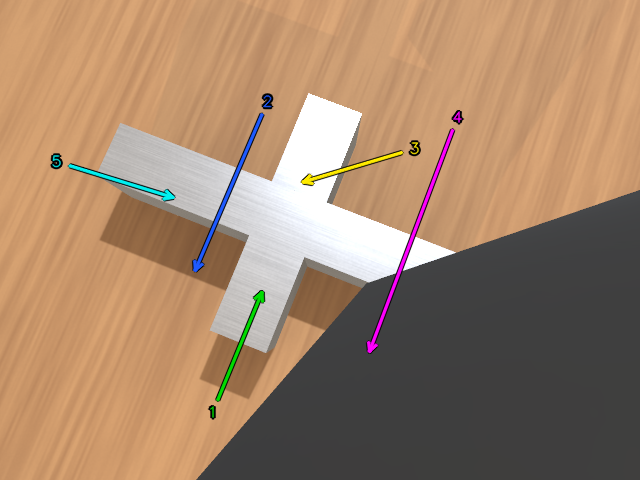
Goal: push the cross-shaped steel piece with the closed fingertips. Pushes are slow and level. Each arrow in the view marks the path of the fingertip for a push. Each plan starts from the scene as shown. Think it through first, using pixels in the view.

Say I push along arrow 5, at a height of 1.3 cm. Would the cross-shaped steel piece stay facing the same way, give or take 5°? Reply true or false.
Center of mass: [290, 227]
Path: [70, 165] to [172, 197]
Looking along the push, its line passes 0.2 cm right of the center of mass.
That leaves almost no lever to turn it.
Answer: true

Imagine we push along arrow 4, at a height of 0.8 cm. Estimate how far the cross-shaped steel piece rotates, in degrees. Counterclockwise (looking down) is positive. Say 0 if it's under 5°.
Center of mass: [290, 227]
Path: [452, 130] to [369, 351]
Looking along the push, its line passes 4.1 cm left of the center of mass.
Pushing on the left turns it clockwise.
Answer: -40
